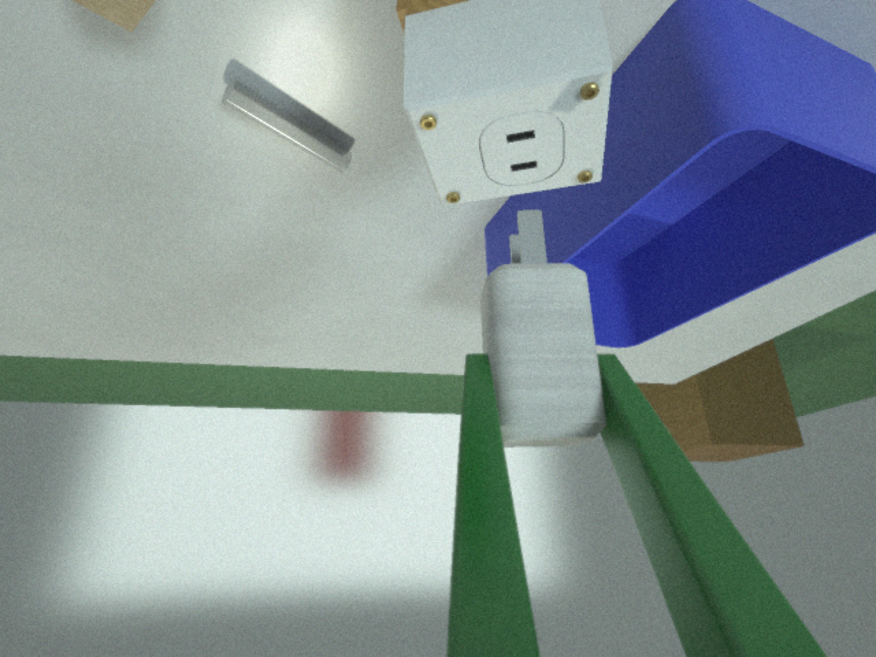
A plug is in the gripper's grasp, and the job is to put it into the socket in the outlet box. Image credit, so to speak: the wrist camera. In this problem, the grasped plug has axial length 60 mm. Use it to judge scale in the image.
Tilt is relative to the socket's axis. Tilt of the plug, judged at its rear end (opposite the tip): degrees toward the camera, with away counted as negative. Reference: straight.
-4°
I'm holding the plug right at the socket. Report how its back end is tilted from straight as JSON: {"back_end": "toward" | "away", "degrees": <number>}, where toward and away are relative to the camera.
{"back_end": "away", "degrees": 4}
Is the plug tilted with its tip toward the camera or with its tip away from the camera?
It's tilted 4° with its tip toward the camera.
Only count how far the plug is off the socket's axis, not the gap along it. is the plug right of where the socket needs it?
no
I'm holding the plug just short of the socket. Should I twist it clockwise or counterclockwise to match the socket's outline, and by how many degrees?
Counterclockwise, 15 degrees.
